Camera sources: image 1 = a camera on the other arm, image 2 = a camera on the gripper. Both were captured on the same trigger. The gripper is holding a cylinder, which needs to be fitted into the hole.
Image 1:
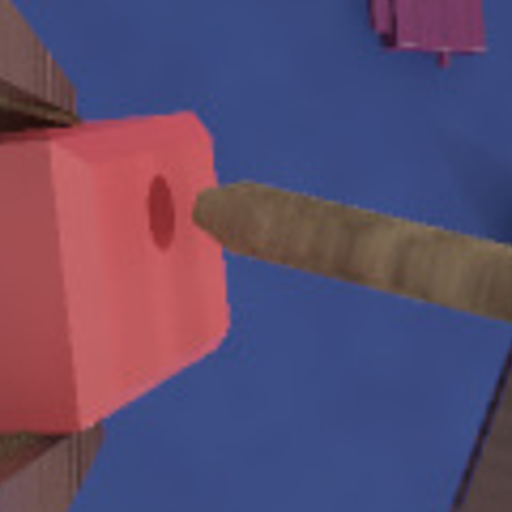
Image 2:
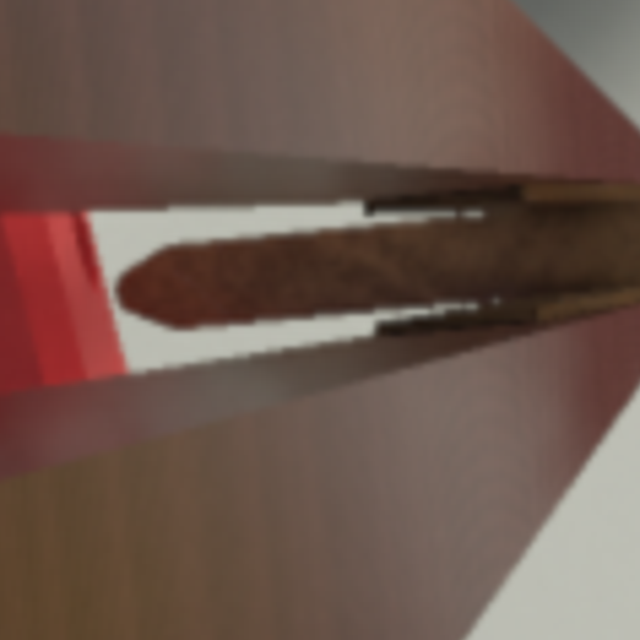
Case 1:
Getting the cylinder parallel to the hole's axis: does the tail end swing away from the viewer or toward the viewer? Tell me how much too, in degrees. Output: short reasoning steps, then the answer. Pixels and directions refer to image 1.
If it were straight, the cylinder would be seen about 72° from end-on
It's seen about 81° from end-on
Its tail end leans 81 - 72 = 9° away from the viewer, so its tip points toward the viewer
So: Toward, 9°
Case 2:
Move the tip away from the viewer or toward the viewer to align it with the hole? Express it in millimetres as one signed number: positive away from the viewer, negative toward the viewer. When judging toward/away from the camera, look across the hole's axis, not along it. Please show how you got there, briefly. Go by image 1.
Image 1: tip at (196, 206), hole at (161, 213)
Image 2: tip at (124, 292), hole at (85, 247)
Let g be the gap along the axis, d the offset away from image 1's camera, and s the offset downward in image 1
s ≈ -0.4 mm
In image 1 it looks 3.1 mm out along the axis: 0.94 g + 0.33 d = 3.1
In image 2 it looks 3.9 mm across the axis (down is positive): 0.99 d - 0.1 s = 3.9
Solving: g = 1.9 mm, d = 3.9 mm
So: -3.9
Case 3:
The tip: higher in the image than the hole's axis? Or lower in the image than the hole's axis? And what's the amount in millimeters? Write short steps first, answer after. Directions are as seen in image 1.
Tip at (196, 206), hole at (161, 213)
Gap along the axis ≈ 1.9 mm
Pushed straight in, it lands at (175, 207)
Its miss has a component of 5.0 px toward the top of the picture
Scale that way ≈ 11.42 px/mm
Offset = 5.0 / 11.42 = 0.4 mm
So: Higher, 0.4 mm
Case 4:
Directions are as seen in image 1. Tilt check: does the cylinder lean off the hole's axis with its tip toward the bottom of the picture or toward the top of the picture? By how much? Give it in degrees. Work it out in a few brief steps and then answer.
Tip at (196, 206)
20 mm back along its center line: (416, 261)
If it were straight, that would be at (419, 190)
The difference has a component of 71.2 px toward the bottom of the picture
At about 11.63 px/mm, that's 71.2 / 11.63 = 6.1 mm
Its tail end leans asin(6.1 / 20) = 18° that way, so its tip points toward the top of the picture
So: Up, 18°
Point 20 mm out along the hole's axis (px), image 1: (387, 197)
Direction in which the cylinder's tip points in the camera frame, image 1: [-0.96, -0.25, 0.12]
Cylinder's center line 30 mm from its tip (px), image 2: (511, 255)
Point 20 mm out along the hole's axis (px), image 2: (352, 184)
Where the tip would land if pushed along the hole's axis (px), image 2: (98, 298)
